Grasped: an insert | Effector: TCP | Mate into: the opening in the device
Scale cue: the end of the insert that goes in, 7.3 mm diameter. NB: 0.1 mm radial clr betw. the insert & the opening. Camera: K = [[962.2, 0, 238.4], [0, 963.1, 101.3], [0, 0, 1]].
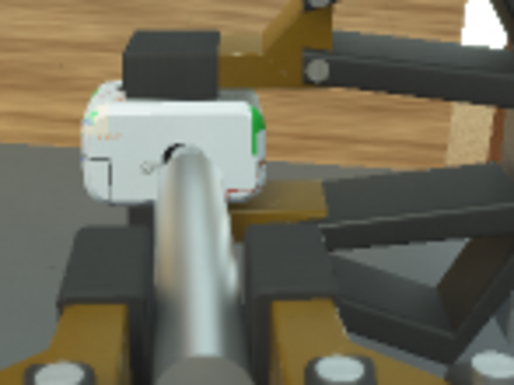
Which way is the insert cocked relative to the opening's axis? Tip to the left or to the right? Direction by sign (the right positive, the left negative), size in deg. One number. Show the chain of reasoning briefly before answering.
Tip at (188, 161)
50 mm back along its center line: (196, 280)
If it were straight, that would be at (190, 280)
The difference has a component of 5.3 px to the right
At about 6.93 px/mm, that's 5.3 / 6.93 = 0.8 mm
Its tail end leans asin(0.8 / 50) = 1° that way, so its tip points to the left
Answer: -1

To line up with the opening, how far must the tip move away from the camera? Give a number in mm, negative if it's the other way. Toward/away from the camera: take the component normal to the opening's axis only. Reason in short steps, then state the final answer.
Tip at (188, 161), opening at (180, 160)
Gap along the axis ≈ 10.7 mm
Pushed straight in, it lands at (188, 143)
Its miss has a component of 17.2 px nearer to the camera
Scale that way ≈ 4.6 px/mm
Offset = 17.2 / 4.6 = 3.7 mm
Answer: +3.7

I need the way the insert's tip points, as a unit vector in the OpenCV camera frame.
[-0.07, -0.28, 0.96]

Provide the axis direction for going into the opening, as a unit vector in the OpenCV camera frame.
[-0.06, -0.28, 0.96]

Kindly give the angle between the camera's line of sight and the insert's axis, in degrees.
20 degrees

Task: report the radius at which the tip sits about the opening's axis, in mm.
4.1 mm
